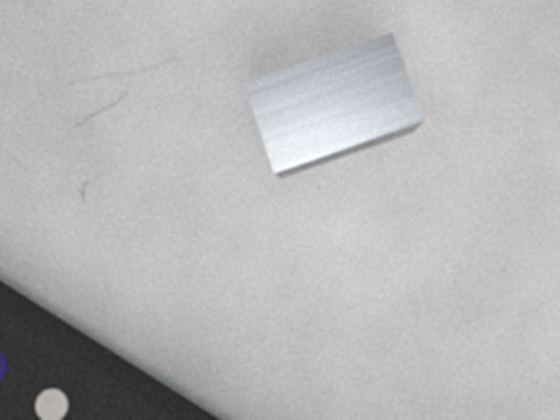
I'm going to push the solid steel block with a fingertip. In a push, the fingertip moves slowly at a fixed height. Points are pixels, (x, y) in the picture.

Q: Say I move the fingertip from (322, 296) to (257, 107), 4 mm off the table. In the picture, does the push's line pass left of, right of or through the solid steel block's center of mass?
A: Left of it

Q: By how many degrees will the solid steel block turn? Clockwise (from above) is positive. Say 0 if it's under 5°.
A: 46
